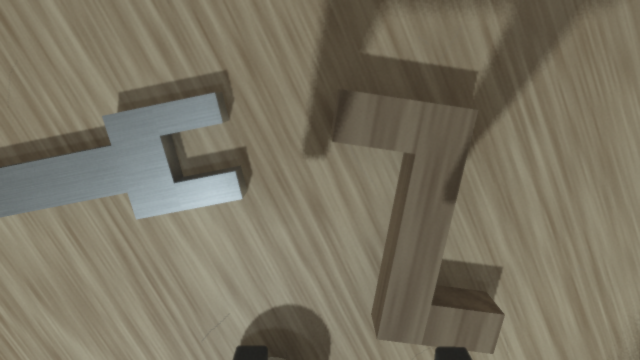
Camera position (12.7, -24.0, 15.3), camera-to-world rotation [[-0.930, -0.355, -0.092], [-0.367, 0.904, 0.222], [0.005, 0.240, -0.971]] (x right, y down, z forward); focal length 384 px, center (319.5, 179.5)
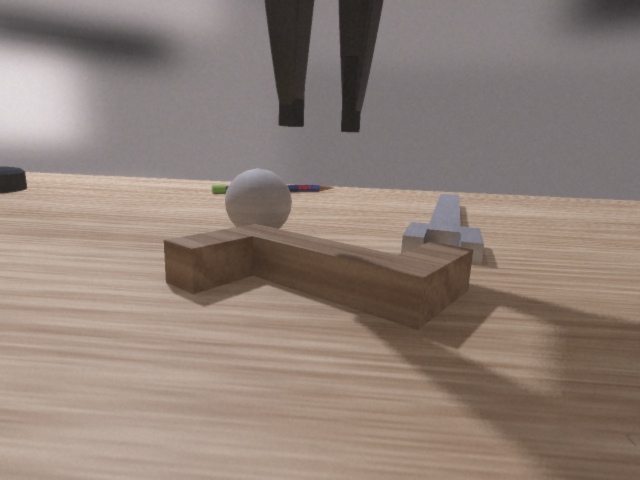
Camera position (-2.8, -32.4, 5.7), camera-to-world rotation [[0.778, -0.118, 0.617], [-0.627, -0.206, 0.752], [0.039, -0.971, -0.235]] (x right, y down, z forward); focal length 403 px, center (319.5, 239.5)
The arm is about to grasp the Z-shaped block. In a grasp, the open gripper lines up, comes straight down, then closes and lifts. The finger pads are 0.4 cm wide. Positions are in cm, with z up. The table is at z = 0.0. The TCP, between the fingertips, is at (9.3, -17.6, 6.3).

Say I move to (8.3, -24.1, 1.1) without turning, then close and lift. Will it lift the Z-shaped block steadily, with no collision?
No

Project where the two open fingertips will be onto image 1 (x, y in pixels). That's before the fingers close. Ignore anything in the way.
(370, 127) and (491, 128)

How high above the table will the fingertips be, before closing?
1.1 cm
